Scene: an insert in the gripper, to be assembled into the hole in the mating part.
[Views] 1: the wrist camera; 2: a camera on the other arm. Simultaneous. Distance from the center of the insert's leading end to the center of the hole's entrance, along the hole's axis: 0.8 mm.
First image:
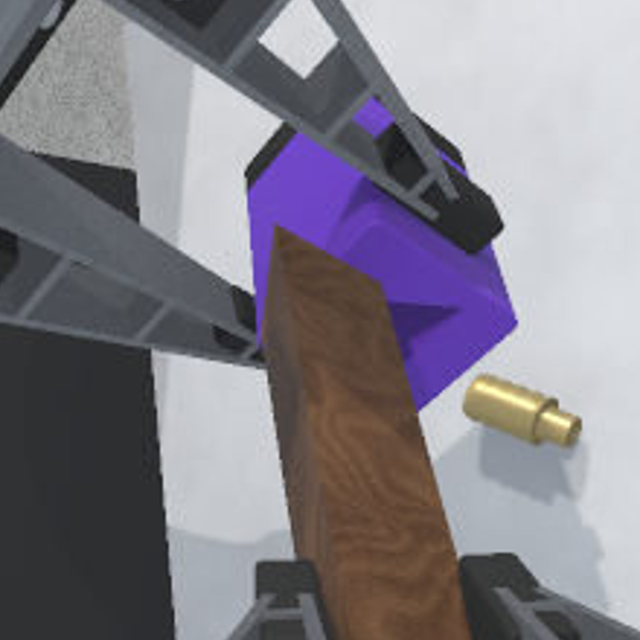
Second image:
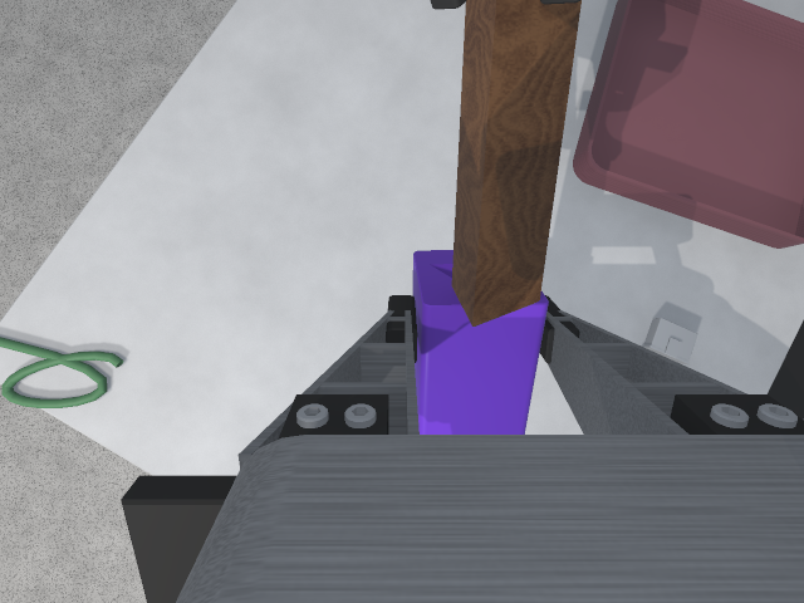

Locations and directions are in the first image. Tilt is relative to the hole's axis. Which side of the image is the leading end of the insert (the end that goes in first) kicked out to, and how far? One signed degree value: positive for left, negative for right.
2°

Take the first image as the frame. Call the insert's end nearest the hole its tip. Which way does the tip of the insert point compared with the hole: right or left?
Left

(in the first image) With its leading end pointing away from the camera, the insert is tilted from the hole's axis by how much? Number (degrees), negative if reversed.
-2

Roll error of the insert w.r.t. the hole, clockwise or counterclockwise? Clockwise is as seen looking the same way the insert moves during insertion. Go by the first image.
clockwise

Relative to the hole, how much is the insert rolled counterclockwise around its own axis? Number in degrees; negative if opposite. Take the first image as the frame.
-27

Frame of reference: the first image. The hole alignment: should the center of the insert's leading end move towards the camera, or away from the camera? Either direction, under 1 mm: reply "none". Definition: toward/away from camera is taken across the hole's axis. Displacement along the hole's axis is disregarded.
away

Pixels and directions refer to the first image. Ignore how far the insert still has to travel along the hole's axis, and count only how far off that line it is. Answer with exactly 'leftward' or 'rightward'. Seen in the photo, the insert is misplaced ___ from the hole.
leftward

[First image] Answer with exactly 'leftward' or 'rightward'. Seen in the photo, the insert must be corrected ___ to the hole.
rightward
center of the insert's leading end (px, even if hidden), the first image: (304, 278)
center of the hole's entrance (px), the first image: (387, 334)
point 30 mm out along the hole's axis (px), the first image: (407, 432)
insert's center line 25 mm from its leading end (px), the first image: (322, 362)
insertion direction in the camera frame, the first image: [-0.03, -0.75, 0.66]
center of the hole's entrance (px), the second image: (474, 273)
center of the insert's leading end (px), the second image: (487, 306)
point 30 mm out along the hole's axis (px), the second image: (482, 182)
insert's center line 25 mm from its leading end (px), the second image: (494, 220)
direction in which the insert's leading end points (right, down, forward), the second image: [0.00, 0.90, 0.43]
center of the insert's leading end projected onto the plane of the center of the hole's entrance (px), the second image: (487, 309)
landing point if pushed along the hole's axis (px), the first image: (304, 276)

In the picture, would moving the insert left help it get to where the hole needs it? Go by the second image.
Yes
